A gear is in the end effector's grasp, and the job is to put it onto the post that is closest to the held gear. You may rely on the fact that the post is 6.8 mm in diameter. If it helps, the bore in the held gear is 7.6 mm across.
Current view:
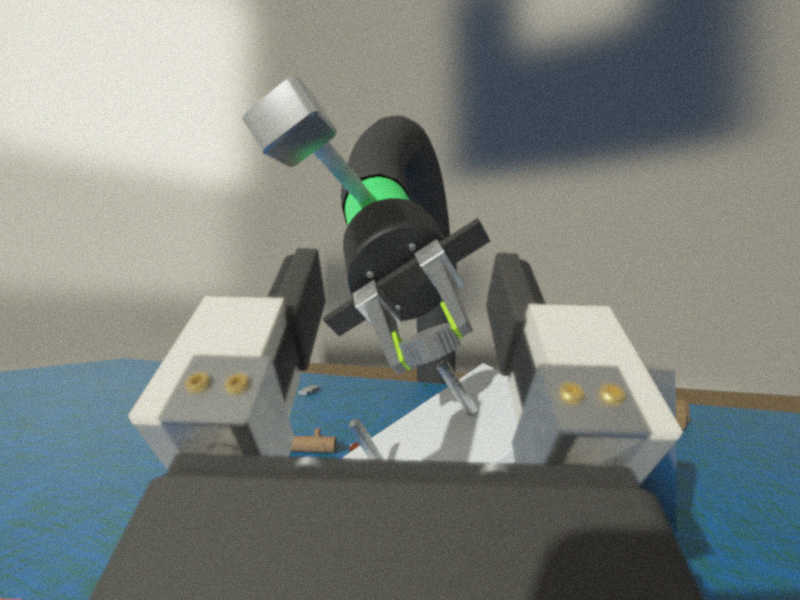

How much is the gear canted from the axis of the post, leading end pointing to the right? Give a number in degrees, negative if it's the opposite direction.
-10

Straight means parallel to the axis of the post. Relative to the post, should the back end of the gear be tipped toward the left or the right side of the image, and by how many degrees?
Toward the left side, 10 degrees

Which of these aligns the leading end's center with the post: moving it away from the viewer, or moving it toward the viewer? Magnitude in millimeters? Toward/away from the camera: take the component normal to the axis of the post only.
Unclear from this view: somewhere between 7 mm toward and 4 mm away. A closer look or another angle would help.

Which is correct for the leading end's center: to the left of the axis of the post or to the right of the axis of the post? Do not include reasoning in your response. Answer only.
left

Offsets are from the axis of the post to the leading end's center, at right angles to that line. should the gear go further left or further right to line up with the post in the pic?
further right

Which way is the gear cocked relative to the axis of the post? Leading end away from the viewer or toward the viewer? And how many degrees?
toward, 1 degree

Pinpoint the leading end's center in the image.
[433, 354]

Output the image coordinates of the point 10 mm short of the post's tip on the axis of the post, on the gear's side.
[431, 347]

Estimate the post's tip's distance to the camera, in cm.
21.7 cm

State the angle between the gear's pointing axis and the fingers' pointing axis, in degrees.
56 degrees

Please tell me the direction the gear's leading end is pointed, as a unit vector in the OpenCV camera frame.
[0.38, 0.92, 0.02]

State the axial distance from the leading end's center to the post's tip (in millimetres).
5 mm

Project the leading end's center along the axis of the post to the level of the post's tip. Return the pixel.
[439, 362]

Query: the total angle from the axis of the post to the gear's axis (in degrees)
10 degrees
